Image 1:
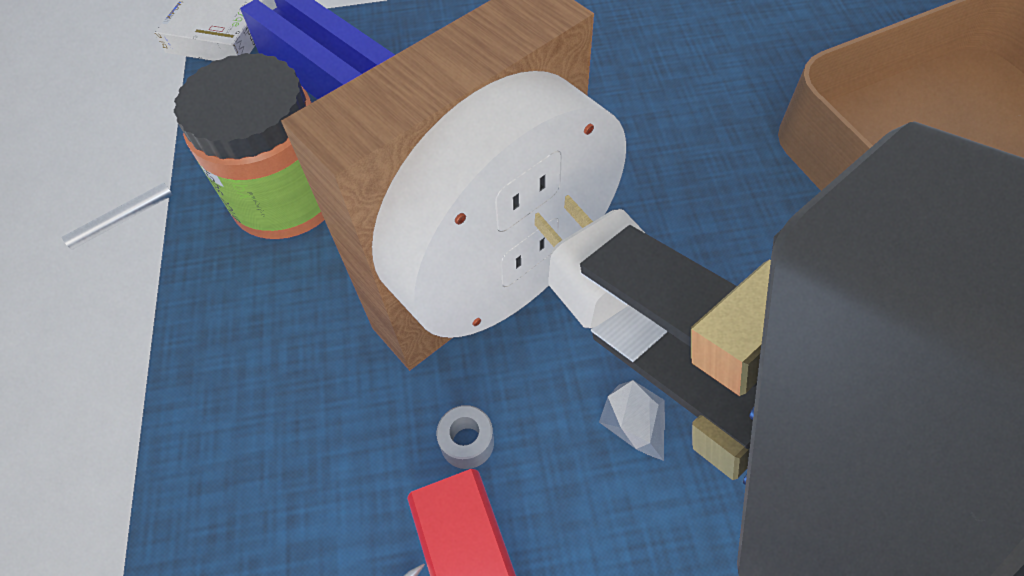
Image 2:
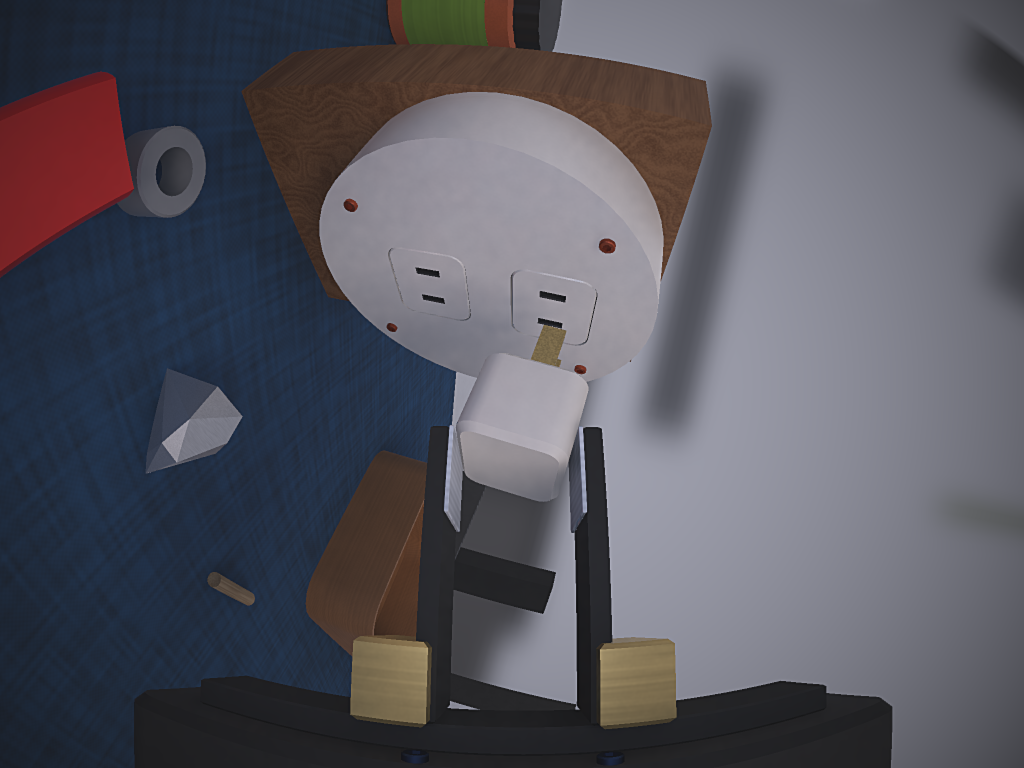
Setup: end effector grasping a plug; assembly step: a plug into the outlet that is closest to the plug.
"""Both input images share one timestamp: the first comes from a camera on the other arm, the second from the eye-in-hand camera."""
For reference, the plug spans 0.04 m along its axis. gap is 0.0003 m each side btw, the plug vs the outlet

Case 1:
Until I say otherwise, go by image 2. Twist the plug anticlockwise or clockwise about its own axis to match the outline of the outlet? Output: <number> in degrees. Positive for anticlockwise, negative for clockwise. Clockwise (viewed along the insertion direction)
0

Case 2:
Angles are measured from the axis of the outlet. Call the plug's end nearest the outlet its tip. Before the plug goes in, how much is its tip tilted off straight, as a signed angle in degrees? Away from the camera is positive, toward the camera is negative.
+6°

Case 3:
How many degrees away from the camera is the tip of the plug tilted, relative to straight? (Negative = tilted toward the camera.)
6°

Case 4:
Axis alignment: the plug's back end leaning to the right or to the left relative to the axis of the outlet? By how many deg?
3° left

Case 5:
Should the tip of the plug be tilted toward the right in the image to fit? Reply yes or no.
no

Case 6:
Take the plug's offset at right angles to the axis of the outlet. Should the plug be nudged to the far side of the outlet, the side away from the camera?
Yes

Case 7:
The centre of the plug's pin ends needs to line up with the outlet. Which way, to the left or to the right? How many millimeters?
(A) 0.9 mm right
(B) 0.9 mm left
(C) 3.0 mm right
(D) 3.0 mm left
D

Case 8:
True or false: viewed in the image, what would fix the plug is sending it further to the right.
False
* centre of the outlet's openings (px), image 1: (529, 192)
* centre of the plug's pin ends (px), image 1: (550, 209)
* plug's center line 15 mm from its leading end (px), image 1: (577, 239)
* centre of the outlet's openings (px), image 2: (551, 310)
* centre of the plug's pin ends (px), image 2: (553, 343)
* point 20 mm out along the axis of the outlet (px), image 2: (535, 365)
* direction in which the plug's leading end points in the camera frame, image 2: [0.31, -0.77, 0.56]
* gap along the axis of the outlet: 12.4 mm
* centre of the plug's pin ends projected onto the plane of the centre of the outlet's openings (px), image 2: (562, 310)
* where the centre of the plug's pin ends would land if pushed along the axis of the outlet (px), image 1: (526, 188)
